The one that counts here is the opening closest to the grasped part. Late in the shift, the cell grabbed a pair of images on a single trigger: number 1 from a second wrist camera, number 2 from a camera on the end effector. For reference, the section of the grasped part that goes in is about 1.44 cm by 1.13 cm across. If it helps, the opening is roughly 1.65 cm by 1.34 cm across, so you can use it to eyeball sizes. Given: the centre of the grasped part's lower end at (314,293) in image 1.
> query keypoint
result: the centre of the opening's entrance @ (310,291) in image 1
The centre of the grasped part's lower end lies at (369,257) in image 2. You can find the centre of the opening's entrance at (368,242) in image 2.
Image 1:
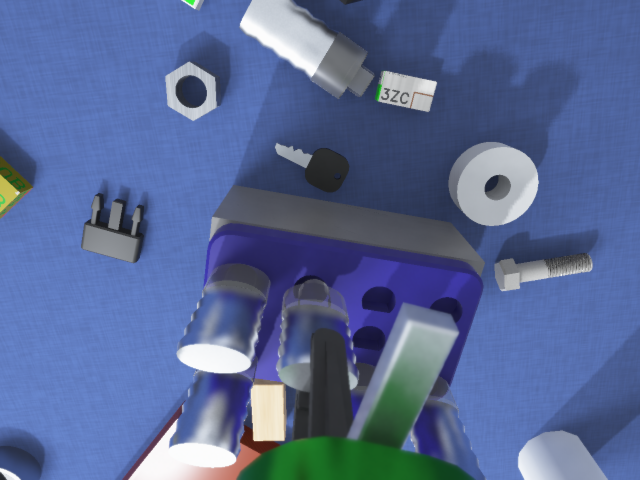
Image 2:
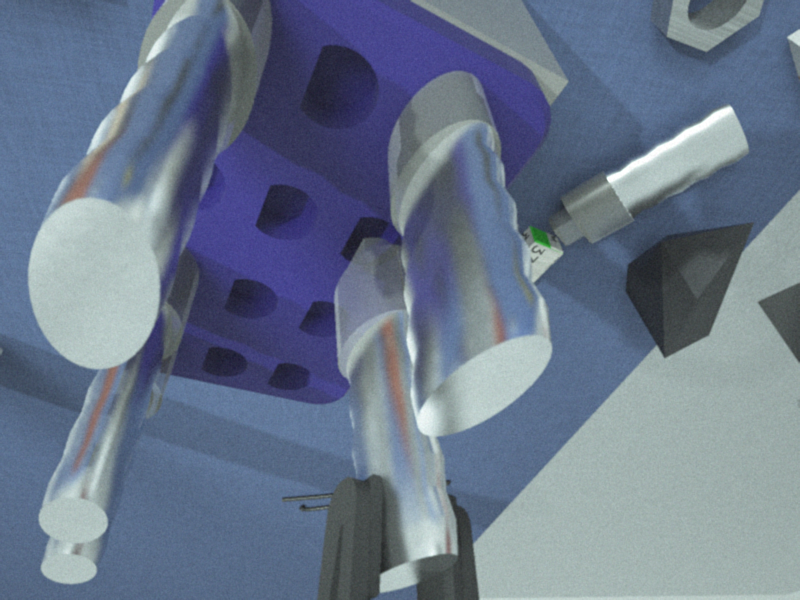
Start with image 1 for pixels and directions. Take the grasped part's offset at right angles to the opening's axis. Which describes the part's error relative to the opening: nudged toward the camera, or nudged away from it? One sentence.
It's nudged toward the camera.
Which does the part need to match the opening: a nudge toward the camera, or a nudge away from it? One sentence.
It needs a nudge away from the camera.
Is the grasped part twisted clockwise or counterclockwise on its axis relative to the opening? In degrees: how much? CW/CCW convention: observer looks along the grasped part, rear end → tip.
Counterclockwise, 1 degree
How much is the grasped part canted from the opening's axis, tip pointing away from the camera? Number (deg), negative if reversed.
5
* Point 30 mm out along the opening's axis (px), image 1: (309,324)
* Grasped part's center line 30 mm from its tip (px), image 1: (315,321)
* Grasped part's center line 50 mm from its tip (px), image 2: (393,450)
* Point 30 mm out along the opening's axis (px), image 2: (369,338)
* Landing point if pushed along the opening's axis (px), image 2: (369,248)
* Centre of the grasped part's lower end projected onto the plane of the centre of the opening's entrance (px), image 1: (314,289)
